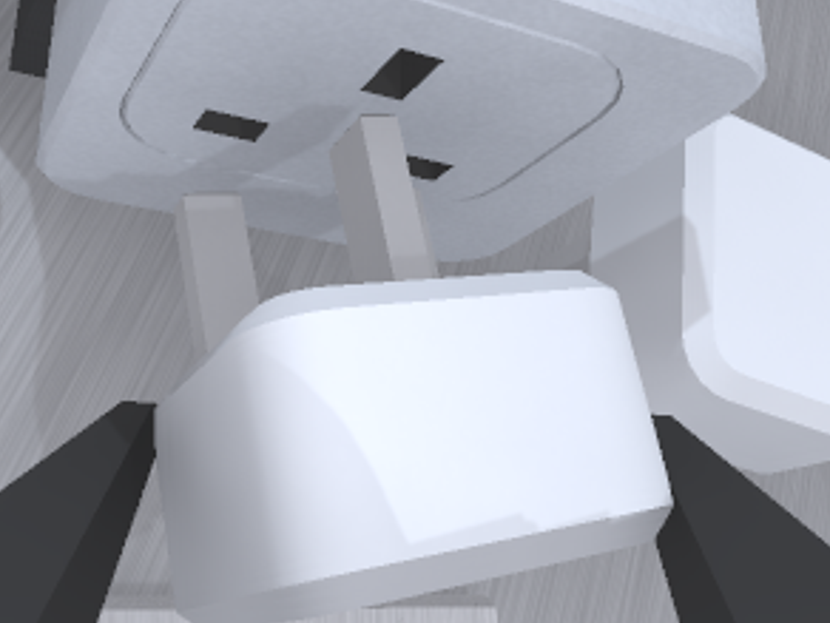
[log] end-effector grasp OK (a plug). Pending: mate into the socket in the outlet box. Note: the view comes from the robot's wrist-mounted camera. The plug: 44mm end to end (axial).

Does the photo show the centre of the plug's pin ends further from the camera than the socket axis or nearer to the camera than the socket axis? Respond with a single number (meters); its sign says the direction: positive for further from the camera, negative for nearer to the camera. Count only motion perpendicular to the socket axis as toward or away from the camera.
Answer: 0.006

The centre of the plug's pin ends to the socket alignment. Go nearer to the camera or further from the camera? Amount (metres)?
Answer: Nearer, 0.006 m

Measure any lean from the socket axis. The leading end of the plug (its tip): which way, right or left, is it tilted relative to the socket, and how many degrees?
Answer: Left, 11°

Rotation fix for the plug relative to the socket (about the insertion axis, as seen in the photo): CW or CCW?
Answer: CW

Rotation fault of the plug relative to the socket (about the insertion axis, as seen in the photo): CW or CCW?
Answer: CCW

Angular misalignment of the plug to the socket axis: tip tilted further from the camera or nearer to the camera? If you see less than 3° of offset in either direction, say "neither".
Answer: Nearer

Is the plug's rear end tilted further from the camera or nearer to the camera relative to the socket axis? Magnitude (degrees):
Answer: Further, 4°
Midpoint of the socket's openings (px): [366, 109]
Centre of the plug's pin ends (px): [332, 160]
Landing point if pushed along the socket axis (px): [333, 135]
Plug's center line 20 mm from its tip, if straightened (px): [329, 344]
